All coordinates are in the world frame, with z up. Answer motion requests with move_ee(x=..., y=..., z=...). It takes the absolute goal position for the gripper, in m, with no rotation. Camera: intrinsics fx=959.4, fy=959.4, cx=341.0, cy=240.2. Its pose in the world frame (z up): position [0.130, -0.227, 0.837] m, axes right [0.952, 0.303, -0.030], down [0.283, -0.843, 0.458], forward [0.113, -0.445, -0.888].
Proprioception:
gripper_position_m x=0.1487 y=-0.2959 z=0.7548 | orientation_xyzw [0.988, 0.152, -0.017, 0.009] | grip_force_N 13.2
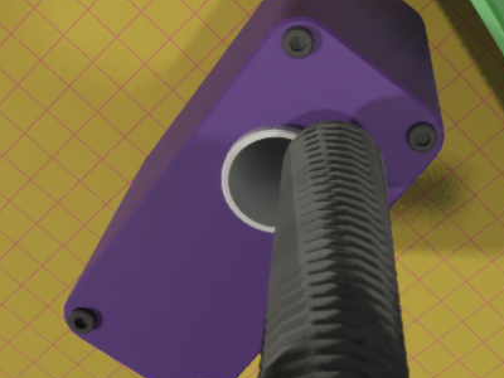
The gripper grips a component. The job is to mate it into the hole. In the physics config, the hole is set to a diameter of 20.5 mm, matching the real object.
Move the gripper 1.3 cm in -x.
move_ee(x=0.1357, y=-0.2959, z=0.7548)
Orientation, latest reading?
[0.988, 0.152, -0.017, 0.009]
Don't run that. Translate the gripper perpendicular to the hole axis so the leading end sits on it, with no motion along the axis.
move_ee(x=0.1395, y=-0.3060, z=0.7548)
